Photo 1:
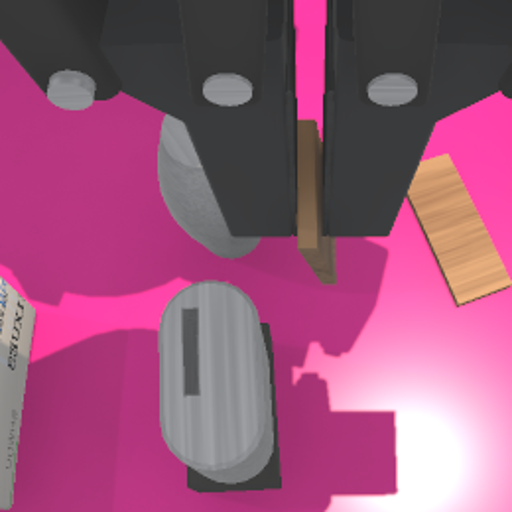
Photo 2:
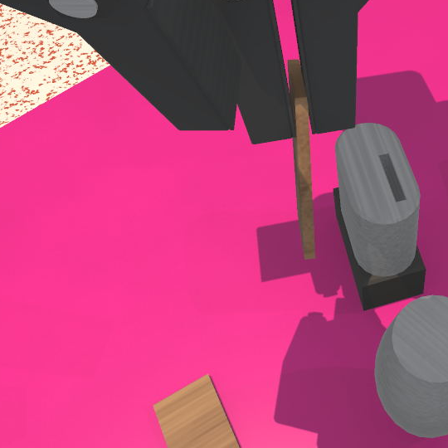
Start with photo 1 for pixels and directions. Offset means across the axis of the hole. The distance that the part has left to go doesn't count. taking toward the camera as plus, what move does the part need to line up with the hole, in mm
+14 mm
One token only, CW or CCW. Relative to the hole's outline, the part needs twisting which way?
CCW
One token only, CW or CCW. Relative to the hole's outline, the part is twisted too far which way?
CW
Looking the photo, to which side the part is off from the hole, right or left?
Right
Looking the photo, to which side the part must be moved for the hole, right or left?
Left
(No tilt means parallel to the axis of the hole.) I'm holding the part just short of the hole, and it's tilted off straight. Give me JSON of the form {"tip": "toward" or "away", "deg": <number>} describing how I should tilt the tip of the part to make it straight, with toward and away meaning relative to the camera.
{"tip": "toward", "deg": 13.4}
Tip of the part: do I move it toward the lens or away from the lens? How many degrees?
Toward the lens, 13.4°
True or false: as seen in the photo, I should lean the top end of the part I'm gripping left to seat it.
False
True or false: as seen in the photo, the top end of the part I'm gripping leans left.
True
